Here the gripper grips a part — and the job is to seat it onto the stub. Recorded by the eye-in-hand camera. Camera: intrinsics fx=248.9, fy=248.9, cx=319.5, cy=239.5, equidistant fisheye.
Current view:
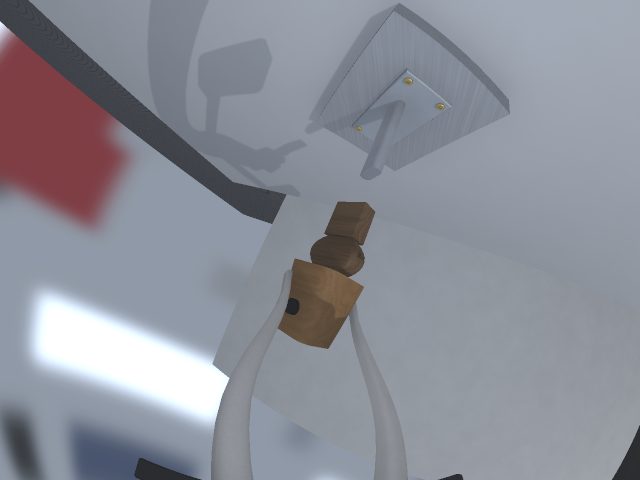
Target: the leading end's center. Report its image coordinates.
[356, 206]

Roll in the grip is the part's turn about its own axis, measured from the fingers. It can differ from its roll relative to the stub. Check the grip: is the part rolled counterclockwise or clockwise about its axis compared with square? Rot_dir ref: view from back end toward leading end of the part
clockwise

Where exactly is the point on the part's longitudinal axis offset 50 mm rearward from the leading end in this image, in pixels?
[325, 281]

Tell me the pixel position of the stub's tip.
[370, 174]

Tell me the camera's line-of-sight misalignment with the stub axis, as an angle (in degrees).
61°

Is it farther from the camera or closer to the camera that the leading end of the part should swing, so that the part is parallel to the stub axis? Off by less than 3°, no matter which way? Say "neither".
neither

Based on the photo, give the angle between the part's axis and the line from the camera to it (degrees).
67°

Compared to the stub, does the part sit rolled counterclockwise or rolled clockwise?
clockwise

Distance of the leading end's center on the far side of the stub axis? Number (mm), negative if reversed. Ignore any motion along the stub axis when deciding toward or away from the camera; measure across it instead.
+17.9

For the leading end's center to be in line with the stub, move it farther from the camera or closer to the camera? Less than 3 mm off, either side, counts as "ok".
closer

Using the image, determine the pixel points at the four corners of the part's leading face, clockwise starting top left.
[337, 201], [366, 201], [376, 212], [347, 210]

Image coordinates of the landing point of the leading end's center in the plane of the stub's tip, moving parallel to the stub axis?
[364, 186]

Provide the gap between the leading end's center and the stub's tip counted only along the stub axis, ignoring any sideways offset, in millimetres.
15.5 mm

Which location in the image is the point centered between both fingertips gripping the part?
[321, 286]

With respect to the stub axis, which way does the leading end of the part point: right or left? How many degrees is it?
left, 1°

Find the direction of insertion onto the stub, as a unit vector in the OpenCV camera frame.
[0.39, -0.90, 0.18]

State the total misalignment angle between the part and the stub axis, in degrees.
2°
